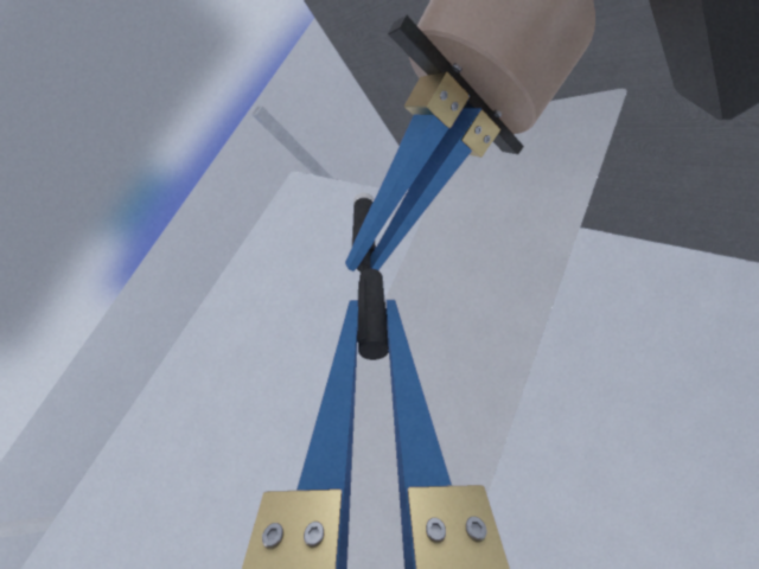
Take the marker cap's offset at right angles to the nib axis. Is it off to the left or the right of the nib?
right
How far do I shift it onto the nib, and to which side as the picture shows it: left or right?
4.6 mm to the left
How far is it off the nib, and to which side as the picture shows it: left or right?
4.6 mm to the right
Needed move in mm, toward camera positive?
-5.2 mm
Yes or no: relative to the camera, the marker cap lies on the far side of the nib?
No
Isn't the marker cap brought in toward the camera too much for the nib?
Yes
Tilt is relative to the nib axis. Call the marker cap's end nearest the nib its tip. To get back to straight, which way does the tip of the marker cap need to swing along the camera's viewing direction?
Toward the camera
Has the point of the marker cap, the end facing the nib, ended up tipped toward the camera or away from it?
Away from it
